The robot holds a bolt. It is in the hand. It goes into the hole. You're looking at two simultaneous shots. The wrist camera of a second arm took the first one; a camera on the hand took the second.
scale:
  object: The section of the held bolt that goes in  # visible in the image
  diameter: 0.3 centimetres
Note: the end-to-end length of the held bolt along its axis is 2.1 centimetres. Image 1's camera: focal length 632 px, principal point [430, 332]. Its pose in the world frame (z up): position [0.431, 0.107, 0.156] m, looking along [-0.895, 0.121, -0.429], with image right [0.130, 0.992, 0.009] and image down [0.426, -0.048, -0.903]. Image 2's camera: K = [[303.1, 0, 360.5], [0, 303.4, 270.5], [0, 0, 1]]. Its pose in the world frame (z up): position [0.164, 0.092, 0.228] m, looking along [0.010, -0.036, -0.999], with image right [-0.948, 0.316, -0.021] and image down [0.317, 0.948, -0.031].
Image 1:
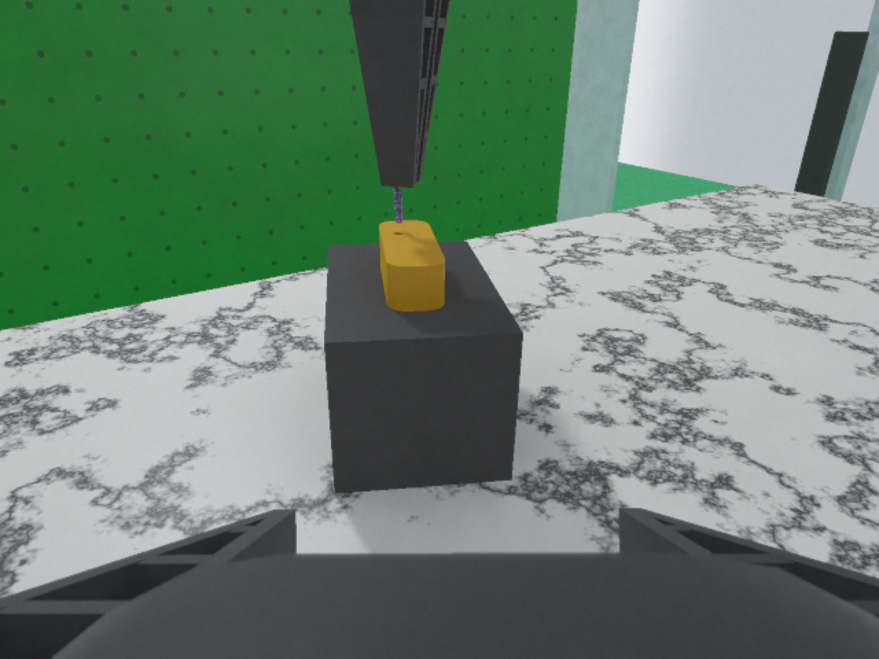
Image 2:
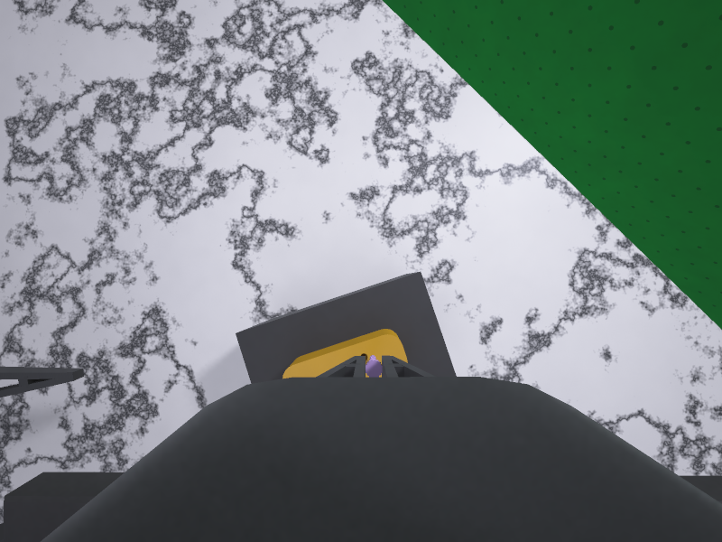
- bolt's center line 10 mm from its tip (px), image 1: [397, 199]
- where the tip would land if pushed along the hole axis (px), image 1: [399, 230]
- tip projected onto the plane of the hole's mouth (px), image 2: [372, 356]

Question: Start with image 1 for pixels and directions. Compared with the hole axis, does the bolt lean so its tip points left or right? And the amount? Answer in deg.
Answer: 3° right
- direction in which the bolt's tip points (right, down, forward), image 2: [0.02, 0.08, 1.00]
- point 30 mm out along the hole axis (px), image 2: [362, 377]
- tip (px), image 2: [372, 358]
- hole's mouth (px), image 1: [398, 233]
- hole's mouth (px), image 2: [363, 357]

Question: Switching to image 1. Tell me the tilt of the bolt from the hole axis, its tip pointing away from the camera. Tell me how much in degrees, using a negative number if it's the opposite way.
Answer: -1

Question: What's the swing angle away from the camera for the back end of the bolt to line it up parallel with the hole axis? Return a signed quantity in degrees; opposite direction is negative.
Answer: -1
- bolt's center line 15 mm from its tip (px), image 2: [373, 365]
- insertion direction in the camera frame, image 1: [-0.01, 0.90, 0.43]

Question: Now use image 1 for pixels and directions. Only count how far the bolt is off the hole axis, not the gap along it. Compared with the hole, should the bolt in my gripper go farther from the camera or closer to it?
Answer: It should go closer to the camera.

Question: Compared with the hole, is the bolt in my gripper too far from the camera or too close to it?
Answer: It's too far from the camera.
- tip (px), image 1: [399, 222]
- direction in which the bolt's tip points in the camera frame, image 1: [0.04, 0.91, 0.42]
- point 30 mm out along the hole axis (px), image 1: [397, 159]
